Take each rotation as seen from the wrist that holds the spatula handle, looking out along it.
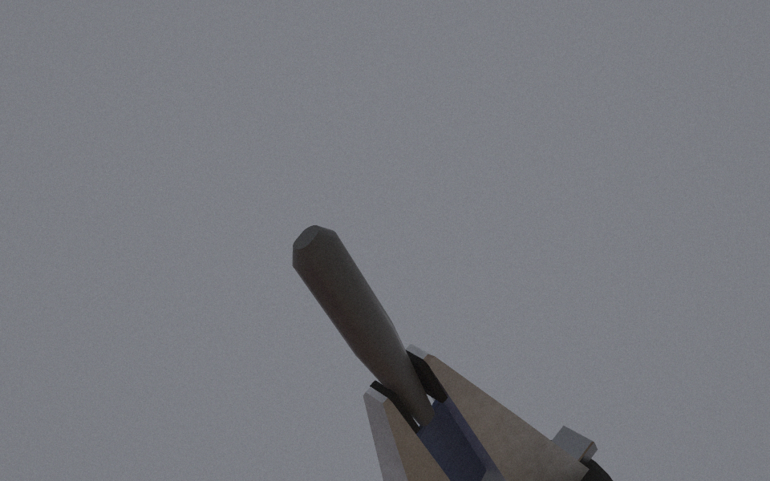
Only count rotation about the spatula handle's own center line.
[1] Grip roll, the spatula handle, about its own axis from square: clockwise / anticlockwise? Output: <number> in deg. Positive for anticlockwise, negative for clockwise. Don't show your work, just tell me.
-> -12

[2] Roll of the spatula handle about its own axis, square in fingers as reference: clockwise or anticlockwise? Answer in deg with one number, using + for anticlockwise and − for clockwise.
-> -12
